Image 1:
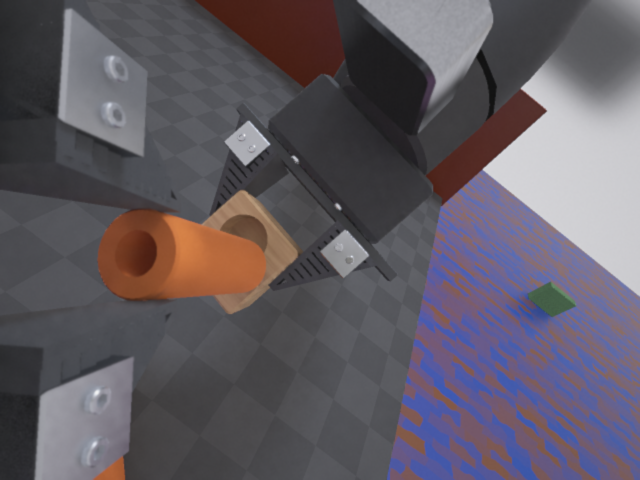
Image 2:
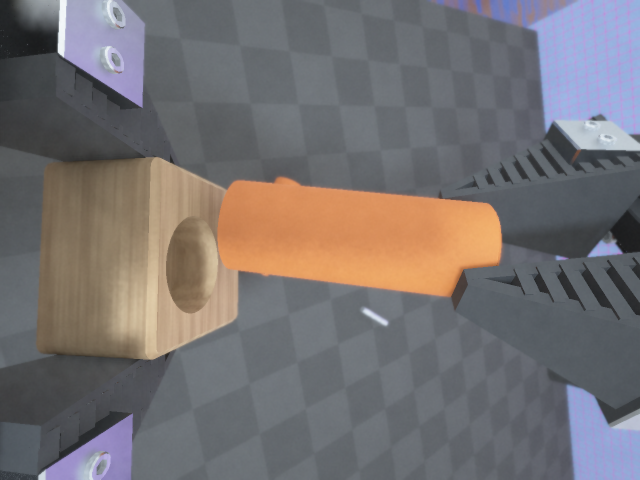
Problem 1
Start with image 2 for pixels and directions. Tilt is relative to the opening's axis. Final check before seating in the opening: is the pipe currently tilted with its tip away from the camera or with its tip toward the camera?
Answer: It is tilted with its tip 2° toward the camera.
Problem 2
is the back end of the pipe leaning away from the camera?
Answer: yes
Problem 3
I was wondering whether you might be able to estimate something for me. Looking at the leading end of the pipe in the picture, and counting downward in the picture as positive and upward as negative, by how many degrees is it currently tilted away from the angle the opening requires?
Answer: -7°
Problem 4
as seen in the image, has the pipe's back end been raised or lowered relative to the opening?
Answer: it's been lowered.
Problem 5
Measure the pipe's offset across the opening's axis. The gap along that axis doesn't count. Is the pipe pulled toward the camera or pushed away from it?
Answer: pushed
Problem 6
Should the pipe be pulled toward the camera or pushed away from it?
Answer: pulled
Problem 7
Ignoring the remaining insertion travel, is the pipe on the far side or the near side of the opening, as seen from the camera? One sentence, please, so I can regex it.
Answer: It is on the far side.
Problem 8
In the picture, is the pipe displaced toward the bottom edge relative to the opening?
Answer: No
